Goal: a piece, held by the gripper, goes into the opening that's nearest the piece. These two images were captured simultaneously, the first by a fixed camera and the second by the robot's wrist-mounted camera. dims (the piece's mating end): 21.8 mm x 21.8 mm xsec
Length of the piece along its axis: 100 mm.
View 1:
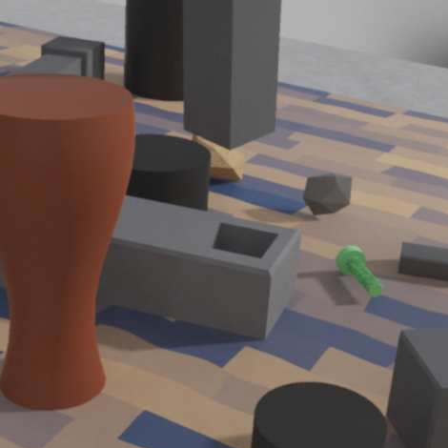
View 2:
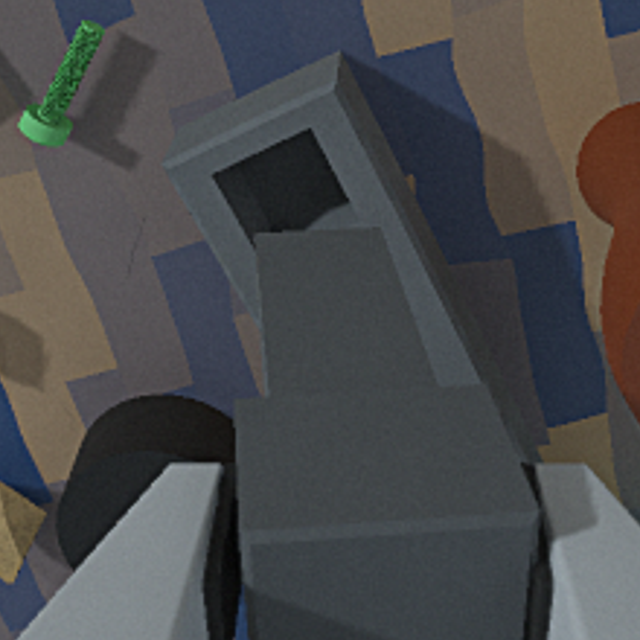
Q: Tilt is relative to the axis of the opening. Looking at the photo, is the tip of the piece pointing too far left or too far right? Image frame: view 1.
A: It's pointing too far right.
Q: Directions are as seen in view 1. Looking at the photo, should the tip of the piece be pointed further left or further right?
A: It should be pointed further left.
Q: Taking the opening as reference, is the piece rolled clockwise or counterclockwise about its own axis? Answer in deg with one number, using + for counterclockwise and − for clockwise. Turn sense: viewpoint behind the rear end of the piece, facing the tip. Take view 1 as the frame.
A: -25
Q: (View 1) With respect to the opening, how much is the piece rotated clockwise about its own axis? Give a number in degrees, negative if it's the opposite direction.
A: +25
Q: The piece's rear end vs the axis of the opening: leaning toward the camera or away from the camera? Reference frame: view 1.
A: toward
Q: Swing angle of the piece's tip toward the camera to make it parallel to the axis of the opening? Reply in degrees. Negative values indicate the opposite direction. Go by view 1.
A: +7
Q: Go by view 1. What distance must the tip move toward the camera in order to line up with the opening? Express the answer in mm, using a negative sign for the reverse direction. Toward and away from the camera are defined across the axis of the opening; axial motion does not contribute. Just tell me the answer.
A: -6
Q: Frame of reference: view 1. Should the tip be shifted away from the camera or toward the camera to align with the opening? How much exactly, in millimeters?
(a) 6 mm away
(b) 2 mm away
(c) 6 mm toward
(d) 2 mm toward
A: a
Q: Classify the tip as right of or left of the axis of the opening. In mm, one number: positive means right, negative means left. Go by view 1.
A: -7
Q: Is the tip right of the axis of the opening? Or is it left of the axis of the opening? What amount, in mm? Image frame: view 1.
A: left, 7 mm
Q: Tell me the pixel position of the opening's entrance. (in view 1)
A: x=240, y=239
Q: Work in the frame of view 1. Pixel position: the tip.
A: x=229, y=130
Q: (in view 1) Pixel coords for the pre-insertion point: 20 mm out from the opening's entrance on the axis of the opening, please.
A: x=244, y=188
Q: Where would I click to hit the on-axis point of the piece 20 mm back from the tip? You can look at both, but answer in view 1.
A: x=230, y=74
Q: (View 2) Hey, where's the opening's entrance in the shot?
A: x=286, y=197
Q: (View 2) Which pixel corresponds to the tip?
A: x=319, y=288
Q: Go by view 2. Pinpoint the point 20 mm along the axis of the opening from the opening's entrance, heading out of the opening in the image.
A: x=279, y=234
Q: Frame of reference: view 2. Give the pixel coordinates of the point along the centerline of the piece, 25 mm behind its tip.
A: x=331, y=347
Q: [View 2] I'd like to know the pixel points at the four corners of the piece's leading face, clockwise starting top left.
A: x=254, y=233, x=380, y=227, x=380, y=340, x=260, y=347
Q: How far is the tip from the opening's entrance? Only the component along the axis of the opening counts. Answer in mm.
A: 43 mm
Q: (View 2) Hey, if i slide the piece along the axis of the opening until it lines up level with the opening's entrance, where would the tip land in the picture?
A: x=328, y=202
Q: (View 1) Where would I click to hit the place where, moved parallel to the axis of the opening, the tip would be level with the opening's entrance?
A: x=221, y=244
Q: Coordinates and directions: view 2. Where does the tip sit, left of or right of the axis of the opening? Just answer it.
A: right
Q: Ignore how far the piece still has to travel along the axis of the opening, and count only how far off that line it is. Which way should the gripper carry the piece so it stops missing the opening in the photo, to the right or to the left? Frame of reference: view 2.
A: It should carry it to the left.
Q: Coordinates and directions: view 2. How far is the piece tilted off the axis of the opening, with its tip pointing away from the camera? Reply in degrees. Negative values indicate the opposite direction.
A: +4
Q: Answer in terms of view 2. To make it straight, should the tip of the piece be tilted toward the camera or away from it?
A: The tip should be tilted 4° toward the camera.
